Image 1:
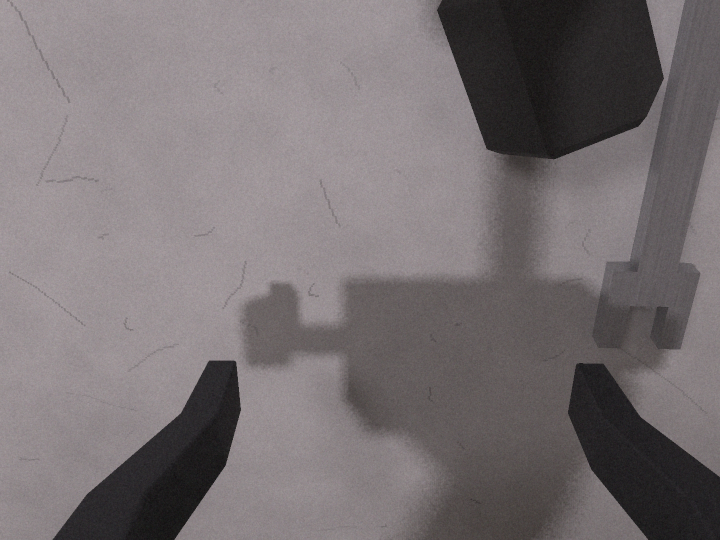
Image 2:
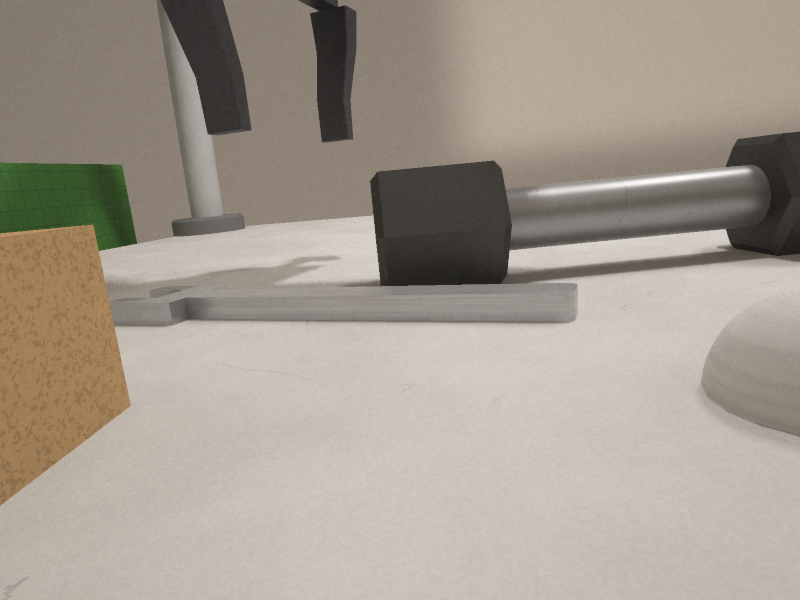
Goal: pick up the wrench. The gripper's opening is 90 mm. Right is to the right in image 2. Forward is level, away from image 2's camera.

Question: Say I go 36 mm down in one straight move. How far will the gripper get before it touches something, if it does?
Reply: All the way
